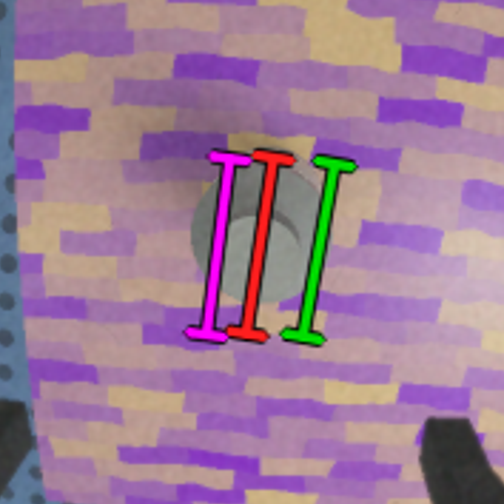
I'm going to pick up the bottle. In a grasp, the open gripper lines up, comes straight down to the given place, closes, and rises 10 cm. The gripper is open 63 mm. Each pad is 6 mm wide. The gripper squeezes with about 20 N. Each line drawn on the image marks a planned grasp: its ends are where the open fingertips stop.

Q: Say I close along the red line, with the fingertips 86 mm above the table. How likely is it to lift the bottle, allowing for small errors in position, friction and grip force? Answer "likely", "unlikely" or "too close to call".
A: likely
